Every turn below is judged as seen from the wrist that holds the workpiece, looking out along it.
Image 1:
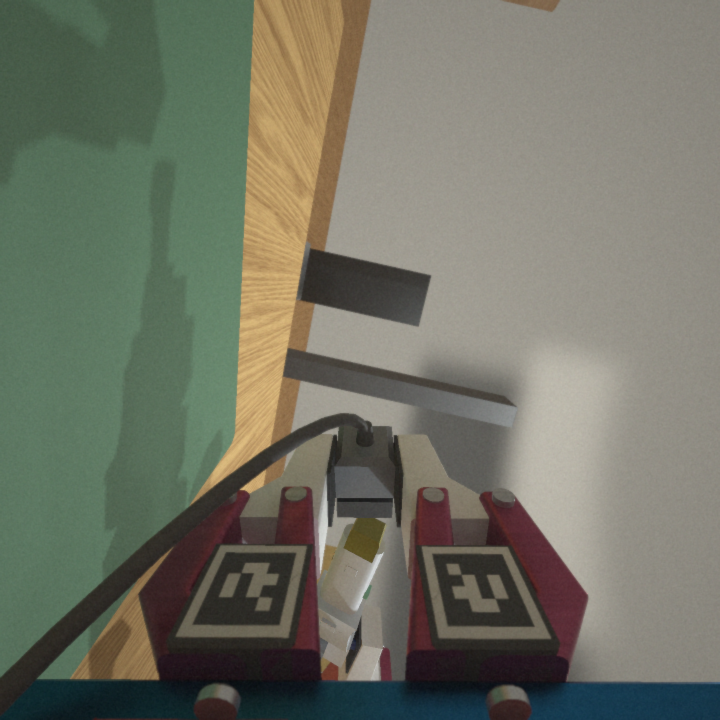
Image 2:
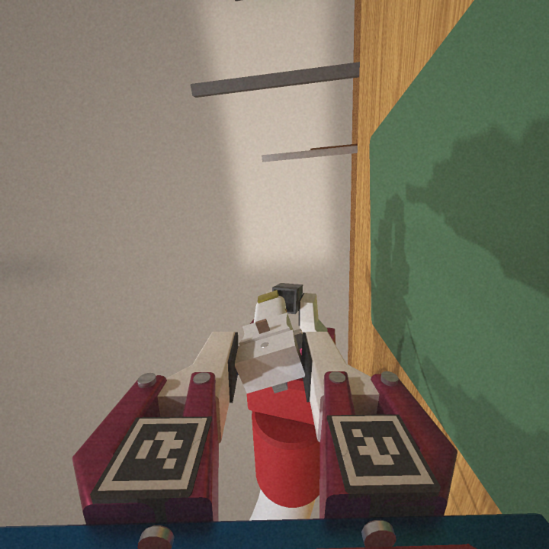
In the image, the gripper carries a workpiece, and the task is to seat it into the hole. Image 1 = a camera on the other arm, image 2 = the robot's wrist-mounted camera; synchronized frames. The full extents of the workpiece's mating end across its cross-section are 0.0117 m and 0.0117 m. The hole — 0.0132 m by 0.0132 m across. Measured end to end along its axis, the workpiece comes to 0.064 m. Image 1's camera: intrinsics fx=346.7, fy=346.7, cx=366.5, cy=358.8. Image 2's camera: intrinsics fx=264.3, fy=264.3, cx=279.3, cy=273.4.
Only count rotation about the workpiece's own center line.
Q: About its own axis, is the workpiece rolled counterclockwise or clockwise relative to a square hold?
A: Counterclockwise
